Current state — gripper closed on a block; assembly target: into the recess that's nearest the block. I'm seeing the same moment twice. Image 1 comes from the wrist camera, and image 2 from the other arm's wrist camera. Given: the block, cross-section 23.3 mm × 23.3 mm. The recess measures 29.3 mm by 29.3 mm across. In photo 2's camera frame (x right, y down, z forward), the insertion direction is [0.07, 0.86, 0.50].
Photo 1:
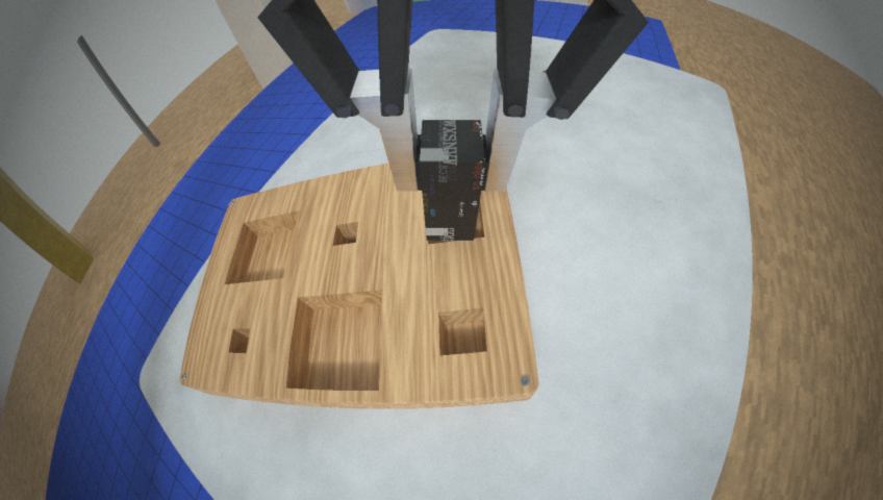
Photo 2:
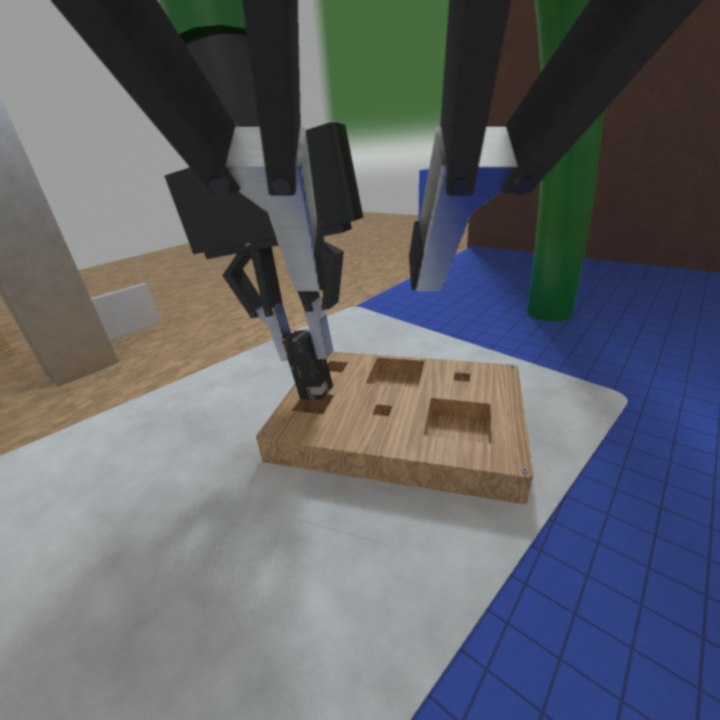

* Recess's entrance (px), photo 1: [454, 218]
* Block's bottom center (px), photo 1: [450, 220]
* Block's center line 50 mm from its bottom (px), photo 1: [451, 150]
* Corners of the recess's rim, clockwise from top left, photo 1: [427, 201], [479, 193], [484, 237], [427, 244]
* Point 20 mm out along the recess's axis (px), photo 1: [448, 193]
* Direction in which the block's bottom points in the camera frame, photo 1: [0.00, 0.46, 0.89]
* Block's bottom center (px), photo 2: [317, 392]
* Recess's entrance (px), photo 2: [313, 402]
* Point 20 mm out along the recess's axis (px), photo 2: [310, 383]
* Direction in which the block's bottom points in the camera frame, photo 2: [0.21, 0.90, 0.38]
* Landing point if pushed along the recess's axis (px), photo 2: [318, 398]
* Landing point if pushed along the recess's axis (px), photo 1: [451, 227]
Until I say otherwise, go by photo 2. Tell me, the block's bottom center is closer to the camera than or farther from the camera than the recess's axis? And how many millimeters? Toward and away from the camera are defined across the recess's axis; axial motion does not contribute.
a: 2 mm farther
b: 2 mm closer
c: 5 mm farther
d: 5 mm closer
c
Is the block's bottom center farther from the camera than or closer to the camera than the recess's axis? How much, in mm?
Farther, 5 mm
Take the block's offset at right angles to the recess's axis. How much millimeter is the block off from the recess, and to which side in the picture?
4 mm to the right
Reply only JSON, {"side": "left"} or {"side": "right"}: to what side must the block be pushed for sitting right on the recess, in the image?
{"side": "left"}
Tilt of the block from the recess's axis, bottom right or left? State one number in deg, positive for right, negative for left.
6
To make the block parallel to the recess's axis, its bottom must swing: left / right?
Left
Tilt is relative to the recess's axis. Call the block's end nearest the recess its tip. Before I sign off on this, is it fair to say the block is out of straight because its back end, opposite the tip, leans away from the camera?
Yes
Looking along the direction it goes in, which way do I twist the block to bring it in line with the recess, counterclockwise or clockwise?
Twist it 3° counterclockwise.
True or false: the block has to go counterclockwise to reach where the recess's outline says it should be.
True.
